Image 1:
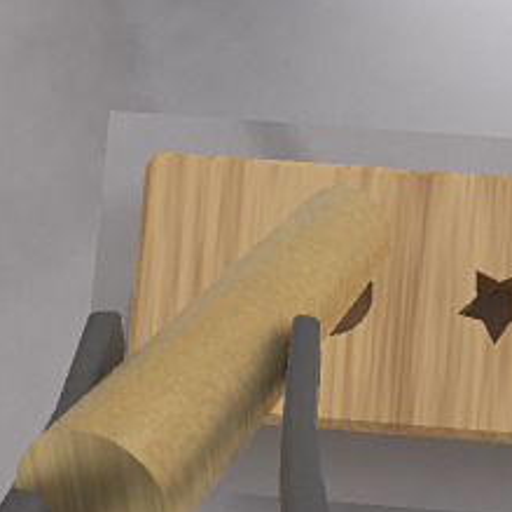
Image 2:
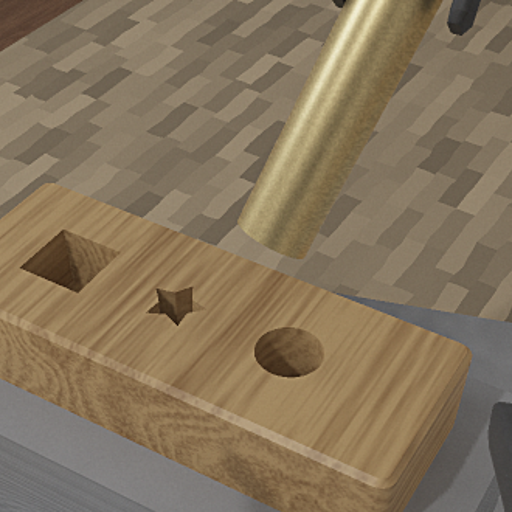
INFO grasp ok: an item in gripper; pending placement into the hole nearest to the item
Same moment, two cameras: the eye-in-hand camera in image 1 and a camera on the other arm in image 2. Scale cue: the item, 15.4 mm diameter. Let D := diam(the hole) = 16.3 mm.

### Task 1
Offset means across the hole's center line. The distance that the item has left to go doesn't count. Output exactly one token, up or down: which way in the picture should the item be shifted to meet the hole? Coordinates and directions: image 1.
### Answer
down
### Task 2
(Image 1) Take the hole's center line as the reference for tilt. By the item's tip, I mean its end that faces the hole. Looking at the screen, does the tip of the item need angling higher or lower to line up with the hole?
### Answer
Lower
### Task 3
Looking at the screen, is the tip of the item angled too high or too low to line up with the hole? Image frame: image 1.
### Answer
Too high
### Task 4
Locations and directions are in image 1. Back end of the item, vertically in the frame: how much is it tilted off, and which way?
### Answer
29°, down
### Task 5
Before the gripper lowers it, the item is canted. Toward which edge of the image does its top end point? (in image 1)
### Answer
Left
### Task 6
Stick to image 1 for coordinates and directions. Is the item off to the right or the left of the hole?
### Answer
It's off to the right.
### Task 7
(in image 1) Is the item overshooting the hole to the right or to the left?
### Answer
right
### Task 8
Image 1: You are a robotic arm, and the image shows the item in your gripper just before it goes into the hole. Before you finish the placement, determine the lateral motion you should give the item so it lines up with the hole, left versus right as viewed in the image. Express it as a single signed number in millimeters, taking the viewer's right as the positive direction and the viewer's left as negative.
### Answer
-4 mm
